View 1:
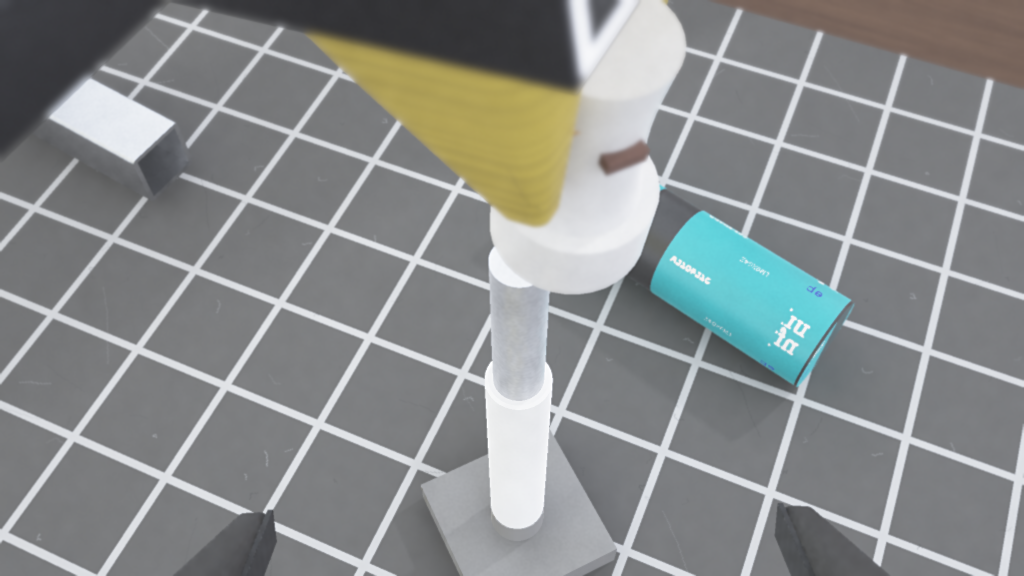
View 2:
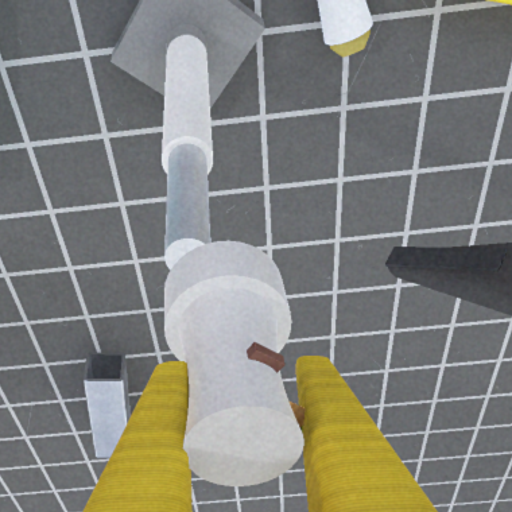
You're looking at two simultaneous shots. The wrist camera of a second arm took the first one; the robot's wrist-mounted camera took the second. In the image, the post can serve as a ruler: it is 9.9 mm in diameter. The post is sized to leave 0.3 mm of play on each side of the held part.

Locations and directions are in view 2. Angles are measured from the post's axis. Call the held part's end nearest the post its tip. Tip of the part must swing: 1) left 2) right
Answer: 2
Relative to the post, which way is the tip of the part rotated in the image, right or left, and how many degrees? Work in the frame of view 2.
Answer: Left, 2 degrees
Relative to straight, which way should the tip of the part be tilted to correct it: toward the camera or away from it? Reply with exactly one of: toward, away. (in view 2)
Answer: toward
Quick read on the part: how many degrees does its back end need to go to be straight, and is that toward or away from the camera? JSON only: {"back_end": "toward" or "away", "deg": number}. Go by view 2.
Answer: {"back_end": "away", "deg": 5}
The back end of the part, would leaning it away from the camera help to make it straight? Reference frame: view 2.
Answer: Yes
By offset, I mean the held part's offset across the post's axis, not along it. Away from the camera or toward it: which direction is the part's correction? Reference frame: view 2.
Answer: Away from the camera.
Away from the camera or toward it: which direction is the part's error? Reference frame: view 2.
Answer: Toward the camera.
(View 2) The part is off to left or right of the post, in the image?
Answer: Right
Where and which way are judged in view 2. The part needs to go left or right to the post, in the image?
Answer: Left
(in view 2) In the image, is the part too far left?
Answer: No
